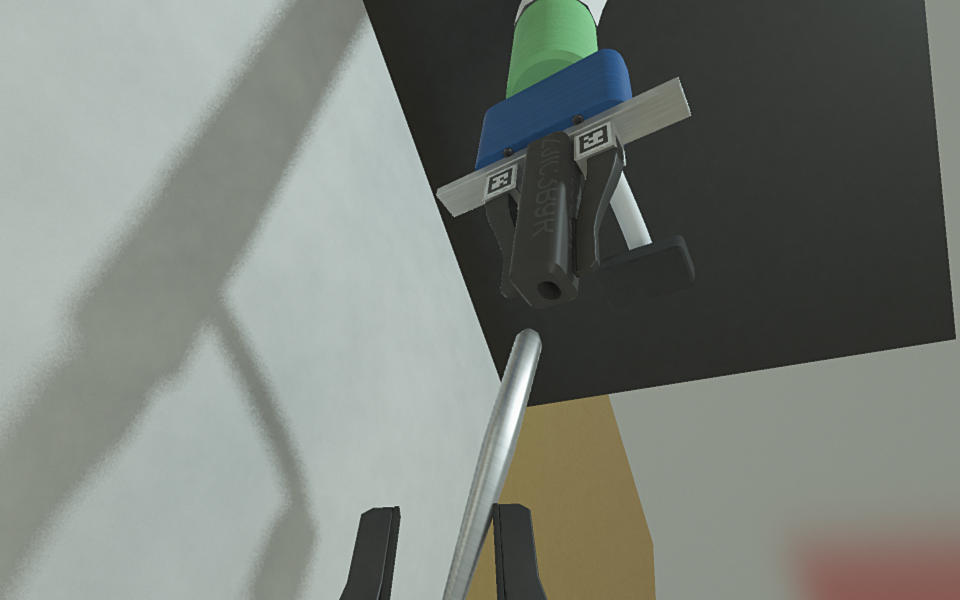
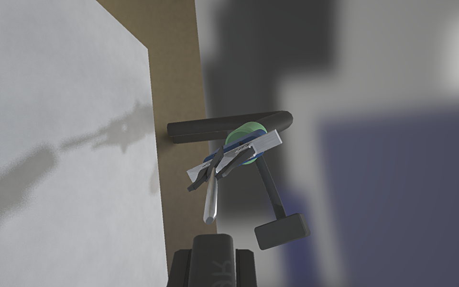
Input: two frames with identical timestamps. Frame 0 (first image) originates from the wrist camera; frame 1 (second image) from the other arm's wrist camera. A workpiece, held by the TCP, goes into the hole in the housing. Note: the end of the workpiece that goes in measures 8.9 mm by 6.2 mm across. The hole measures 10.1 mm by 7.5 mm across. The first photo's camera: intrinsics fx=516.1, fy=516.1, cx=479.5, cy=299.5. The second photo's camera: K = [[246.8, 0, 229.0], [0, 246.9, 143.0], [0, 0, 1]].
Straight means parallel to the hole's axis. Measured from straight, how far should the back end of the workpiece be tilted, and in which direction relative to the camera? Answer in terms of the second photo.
14.9°, toward the camera
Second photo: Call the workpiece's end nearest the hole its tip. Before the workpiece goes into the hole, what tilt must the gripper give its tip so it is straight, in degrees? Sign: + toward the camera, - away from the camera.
-14.9°
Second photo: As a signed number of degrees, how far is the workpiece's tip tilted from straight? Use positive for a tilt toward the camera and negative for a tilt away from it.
+14.9°
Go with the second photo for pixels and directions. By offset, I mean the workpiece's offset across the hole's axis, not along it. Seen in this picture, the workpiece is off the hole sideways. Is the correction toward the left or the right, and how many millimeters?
Toward the right, 4.6 mm
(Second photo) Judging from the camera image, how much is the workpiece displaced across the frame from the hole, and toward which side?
4.6 mm toward the left
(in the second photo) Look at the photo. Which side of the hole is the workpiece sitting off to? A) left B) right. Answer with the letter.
A
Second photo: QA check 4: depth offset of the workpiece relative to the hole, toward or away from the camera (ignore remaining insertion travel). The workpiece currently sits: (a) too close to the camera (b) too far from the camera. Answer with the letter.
b
